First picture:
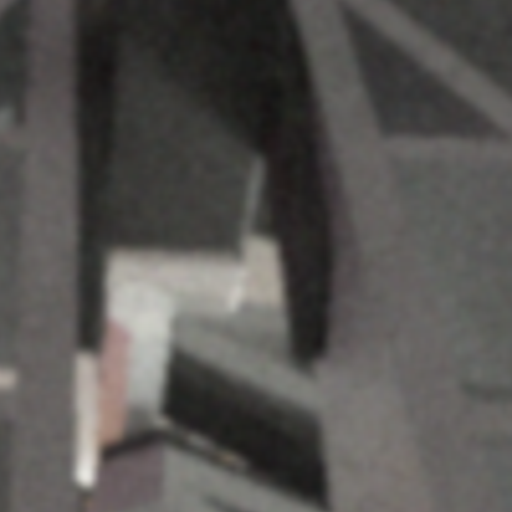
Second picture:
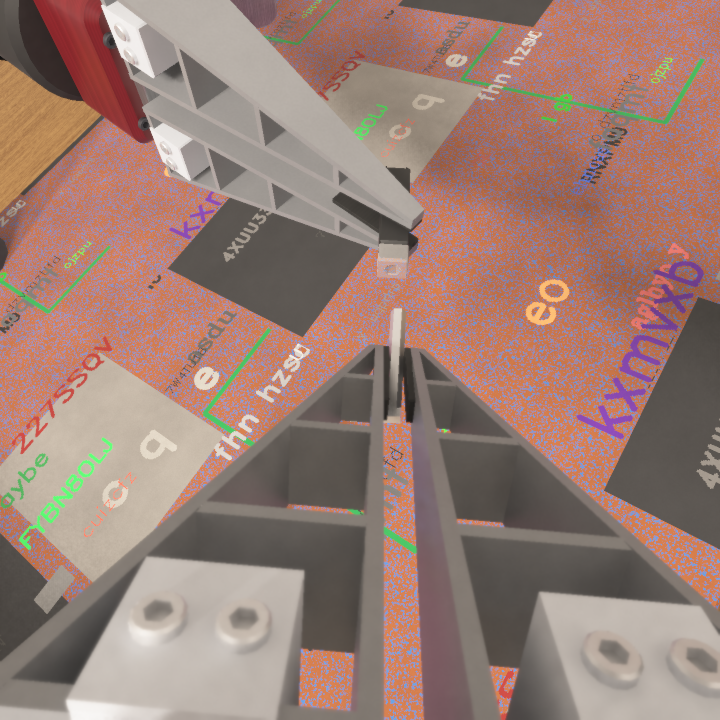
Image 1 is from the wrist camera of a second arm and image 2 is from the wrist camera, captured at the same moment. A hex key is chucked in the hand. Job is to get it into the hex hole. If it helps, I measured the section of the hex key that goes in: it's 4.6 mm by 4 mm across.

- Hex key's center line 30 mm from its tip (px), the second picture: [392, 406]
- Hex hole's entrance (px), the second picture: [392, 270]
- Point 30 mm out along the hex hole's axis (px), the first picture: [140, 436]
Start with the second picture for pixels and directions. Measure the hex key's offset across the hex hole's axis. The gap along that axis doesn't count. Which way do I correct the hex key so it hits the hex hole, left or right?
left
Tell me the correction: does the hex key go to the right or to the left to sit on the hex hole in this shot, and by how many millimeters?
To the left, 2.2 millimeters
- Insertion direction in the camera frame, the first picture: [0.00, -0.50, -0.87]
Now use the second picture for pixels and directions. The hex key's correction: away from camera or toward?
Toward the camera.
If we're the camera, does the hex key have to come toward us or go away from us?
toward us
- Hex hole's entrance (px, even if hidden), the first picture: [164, 240]
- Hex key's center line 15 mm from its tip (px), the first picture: [129, 404]
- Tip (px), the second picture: [398, 311]
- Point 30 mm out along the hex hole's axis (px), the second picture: [389, 358]
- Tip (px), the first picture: [138, 304]
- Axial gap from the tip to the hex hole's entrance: 13.8 mm
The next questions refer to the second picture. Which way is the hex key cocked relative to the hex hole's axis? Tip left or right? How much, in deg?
Right, 2°
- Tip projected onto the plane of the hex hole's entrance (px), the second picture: [399, 272]
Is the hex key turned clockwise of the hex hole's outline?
No.
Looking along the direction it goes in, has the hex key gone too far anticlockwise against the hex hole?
Yes
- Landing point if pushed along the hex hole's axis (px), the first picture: [149, 205]
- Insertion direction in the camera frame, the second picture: [0.05, -0.90, 0.44]
